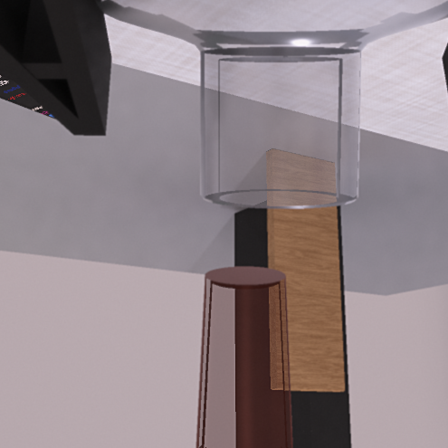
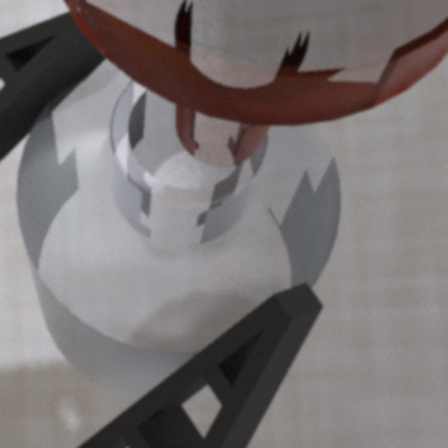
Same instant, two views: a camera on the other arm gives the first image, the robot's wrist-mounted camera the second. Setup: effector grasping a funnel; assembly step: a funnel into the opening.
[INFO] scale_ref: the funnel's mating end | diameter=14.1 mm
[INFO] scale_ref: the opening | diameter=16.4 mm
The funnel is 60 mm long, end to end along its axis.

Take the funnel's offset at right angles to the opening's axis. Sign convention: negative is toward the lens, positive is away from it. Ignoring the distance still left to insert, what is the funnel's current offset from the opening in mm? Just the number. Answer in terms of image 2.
-2.5
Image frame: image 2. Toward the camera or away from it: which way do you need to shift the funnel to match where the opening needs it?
Away
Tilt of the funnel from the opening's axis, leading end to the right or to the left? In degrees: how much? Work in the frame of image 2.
0°
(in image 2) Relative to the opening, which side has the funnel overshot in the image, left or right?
Right
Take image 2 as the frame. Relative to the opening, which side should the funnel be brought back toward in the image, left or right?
Left
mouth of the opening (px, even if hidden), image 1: (278,198)
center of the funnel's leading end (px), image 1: (245,275)
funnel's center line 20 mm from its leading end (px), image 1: (244,412)
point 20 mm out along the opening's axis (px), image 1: (277,340)
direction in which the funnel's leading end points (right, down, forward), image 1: [0.00, -0.99, -0.14]
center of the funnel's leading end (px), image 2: (220,123)
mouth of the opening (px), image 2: (189,130)
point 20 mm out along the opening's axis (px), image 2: (199,70)
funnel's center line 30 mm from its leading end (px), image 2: (245,17)
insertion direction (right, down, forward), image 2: [-0.04, 0.37, 0.93]
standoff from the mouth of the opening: 10.9 mm
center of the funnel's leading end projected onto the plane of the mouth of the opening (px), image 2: (213,153)
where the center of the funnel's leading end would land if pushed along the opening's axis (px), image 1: (245,197)
